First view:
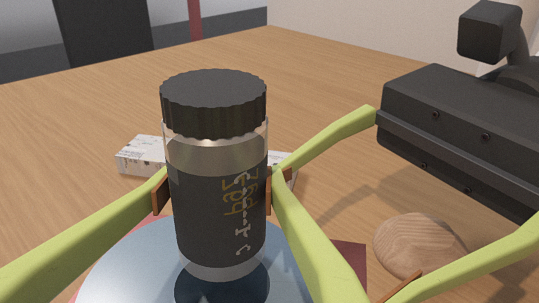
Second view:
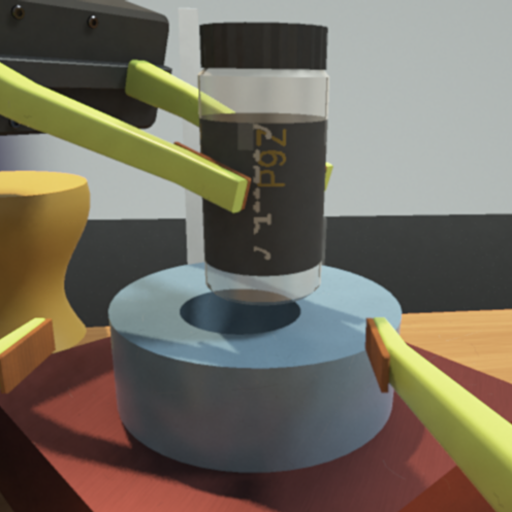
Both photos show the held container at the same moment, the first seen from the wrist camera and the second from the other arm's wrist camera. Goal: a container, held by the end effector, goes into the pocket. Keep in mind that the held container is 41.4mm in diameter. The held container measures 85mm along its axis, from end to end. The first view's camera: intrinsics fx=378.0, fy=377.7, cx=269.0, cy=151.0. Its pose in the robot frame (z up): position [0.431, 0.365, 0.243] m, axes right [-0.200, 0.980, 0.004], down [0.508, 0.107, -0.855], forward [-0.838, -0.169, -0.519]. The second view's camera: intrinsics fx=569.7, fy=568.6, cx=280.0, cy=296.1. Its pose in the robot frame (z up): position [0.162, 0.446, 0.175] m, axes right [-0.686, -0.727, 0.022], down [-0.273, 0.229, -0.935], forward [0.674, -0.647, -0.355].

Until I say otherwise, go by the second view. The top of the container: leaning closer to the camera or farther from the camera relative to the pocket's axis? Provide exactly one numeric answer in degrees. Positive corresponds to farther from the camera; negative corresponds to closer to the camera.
-1
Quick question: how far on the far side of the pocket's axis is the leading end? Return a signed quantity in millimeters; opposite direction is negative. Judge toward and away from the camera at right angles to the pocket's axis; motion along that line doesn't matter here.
-6
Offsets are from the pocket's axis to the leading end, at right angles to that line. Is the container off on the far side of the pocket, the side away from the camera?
No
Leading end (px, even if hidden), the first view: (222, 250)
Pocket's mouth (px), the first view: (222, 284)
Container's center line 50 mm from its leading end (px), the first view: (217, 164)
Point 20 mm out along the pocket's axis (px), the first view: (219, 254)
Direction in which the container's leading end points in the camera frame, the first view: [-0.02, 0.86, 0.52]
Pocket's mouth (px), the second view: (240, 309)
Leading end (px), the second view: (263, 285)
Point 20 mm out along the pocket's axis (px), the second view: (240, 258)
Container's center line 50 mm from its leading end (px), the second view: (263, 143)
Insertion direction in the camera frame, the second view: [-0.02, 0.93, 0.36]
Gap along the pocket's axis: 12 mm
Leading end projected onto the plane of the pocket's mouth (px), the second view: (262, 315)
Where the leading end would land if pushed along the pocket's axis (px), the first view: (224, 267)
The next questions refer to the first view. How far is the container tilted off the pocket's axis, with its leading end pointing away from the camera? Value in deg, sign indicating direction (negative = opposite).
0
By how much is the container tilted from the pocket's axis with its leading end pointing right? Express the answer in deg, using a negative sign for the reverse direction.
-1
